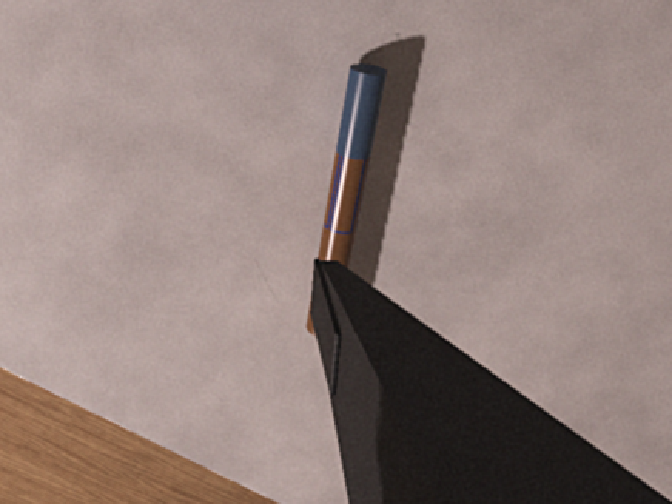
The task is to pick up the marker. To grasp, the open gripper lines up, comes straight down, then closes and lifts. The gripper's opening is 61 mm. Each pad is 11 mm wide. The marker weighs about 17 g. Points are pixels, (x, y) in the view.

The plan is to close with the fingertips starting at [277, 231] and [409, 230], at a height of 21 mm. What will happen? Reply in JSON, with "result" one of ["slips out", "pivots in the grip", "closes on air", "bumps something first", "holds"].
{"result": "closes on air"}
